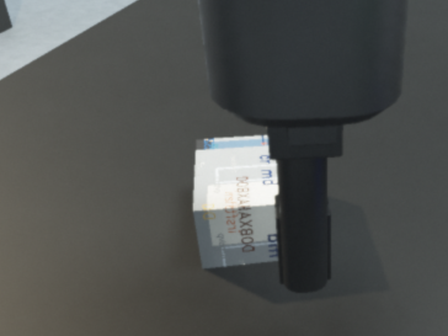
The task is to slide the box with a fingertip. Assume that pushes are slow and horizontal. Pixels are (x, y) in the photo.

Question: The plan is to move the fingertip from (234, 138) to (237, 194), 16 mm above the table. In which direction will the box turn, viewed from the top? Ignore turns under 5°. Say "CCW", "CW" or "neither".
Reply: CCW
